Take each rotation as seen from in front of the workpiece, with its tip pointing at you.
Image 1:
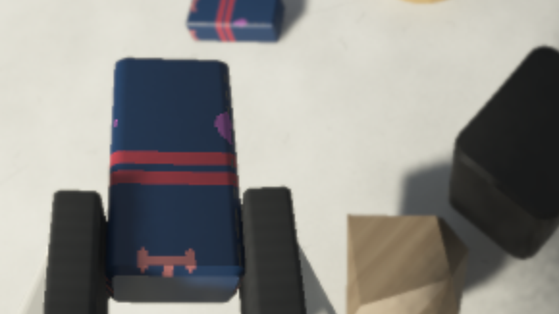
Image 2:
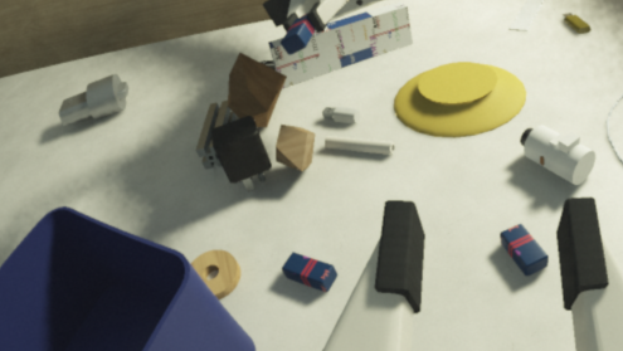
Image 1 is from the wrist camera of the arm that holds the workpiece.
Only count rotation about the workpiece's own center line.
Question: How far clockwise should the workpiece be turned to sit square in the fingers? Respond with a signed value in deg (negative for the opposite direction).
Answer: +4
